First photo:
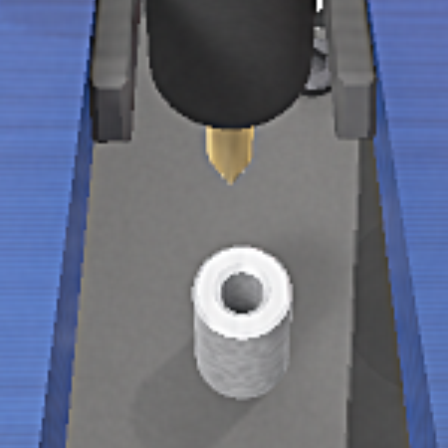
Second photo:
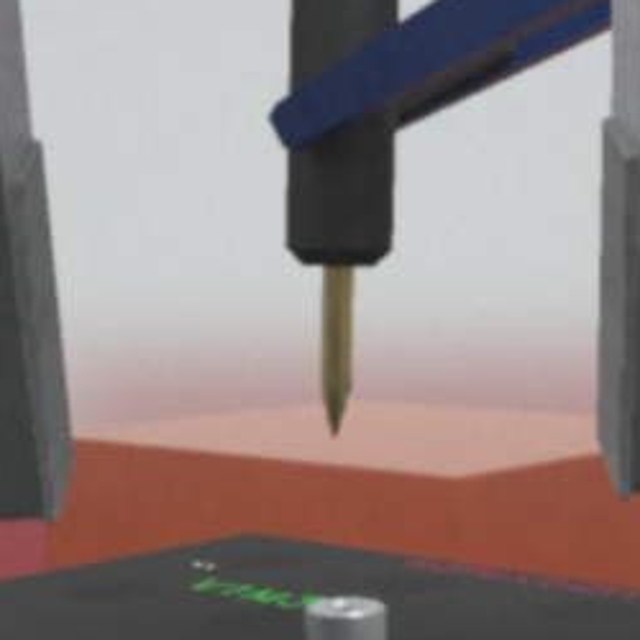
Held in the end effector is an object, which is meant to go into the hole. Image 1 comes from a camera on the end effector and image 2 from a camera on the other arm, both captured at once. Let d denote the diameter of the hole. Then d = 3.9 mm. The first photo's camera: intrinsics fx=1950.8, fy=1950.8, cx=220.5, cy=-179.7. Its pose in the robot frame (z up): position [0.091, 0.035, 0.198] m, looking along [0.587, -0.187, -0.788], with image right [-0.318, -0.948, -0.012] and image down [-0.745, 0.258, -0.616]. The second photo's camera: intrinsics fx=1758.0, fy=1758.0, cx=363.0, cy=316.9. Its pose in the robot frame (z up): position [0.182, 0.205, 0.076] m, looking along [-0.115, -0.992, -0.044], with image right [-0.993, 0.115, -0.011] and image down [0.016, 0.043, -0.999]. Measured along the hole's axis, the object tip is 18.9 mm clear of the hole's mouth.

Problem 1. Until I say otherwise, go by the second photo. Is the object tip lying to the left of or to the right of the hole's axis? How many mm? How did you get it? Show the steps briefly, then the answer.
Bottom at (334, 437), hole at (345, 605)
Gap along the axis ≈ 18.9 mm
Pushed straight in, it lands at (336, 606)
Its miss has a component of 9.3 px to the left
Scale that way ≈ 8.98 px/mm
Offset = 9.3 / 8.98 = 1.0 mm
=> left, 1.0 mm
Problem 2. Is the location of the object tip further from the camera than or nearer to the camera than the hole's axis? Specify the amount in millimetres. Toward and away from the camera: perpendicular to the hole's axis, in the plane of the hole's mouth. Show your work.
The second photo: bottom at (334, 437), hole at (345, 605)
The first photo: bottom at (230, 181), hole at (242, 289)
Let g be the gap along the axis, d the offset away from the second photo's camera, and s the offset to the right in the second photo
s ≈ -1.0 mm
In the second photo it looks 18.4 mm out along the axis: 0.98 g + 0.21 d = 18.4
In the first photo it looks -0.9 mm across the axis (right is positive): 0.98 d + 0.22 s = -0.9
Solving: g = 18.9 mm, d = -0.7 mm
=> nearer, 0.7 mm
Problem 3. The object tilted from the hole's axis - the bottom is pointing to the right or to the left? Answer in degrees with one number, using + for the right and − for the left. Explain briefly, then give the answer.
Bottom at (334, 437)
30 mm back along its center line: (341, 165)
If it were straight, that would be at (331, 165)
The difference has a component of 9.8 px to the right
At about 9.09 px/mm, that's 9.8 / 9.09 = 1.1 mm
Its top leans asin(1.1 / 30) = 2° that way, so its bottom points to the left
=> -2
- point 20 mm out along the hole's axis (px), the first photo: (241, 184)
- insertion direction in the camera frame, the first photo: [0.01, 0.62, 0.79]
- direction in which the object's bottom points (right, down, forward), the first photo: [0.00, 0.59, 0.81]
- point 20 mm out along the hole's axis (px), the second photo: (343, 426)
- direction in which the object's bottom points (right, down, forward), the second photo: [-0.02, 1.00, 0.04]
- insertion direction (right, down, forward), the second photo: [0.01, 1.00, 0.04]
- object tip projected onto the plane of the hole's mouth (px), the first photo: (232, 280)
